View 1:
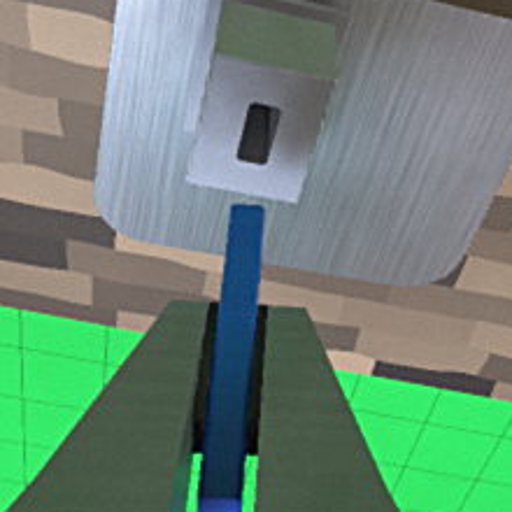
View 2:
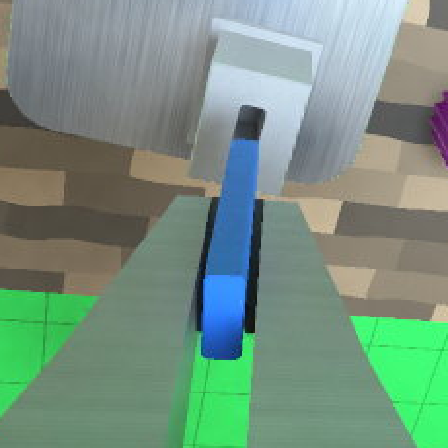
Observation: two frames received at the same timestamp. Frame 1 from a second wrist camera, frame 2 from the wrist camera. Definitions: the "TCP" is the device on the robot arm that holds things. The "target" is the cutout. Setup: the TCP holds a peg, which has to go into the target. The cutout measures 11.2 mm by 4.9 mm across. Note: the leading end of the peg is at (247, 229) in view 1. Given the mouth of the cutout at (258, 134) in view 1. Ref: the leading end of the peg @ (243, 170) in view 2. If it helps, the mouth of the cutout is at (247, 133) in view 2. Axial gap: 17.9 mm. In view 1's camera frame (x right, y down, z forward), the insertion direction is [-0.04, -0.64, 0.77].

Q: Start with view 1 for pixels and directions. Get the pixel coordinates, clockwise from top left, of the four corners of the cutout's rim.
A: (249, 101), (282, 108), (266, 166), (234, 160)
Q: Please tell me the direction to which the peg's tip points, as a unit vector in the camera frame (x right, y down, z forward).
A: [-0.01, -0.73, 0.69]
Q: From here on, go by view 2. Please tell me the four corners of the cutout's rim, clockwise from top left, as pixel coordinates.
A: (240, 103), (267, 109), (253, 162), (227, 156)
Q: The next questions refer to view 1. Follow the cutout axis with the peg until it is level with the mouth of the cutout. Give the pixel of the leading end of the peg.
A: (253, 149)
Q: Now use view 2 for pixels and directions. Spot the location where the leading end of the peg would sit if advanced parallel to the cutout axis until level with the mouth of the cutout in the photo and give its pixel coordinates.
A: (251, 119)
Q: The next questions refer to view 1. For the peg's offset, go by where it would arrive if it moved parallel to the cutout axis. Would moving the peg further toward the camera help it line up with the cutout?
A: Yes
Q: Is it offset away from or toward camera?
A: Away
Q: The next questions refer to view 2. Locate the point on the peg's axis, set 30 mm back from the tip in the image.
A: (229, 272)
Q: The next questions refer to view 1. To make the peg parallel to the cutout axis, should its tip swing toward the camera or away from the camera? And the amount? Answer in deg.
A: away, 7 degrees
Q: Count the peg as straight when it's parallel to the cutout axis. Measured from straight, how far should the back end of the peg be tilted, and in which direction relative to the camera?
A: 7°, toward the camera
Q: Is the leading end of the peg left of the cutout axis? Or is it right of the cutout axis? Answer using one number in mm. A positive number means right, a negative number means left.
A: -0.5
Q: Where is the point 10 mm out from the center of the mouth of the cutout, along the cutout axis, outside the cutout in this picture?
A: (255, 176)
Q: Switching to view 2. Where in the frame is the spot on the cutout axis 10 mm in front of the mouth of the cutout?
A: (243, 161)
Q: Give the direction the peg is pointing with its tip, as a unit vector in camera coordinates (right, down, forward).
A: [-0.06, -0.31, 0.95]
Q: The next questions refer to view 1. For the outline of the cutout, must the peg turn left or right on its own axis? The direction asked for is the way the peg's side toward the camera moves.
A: right
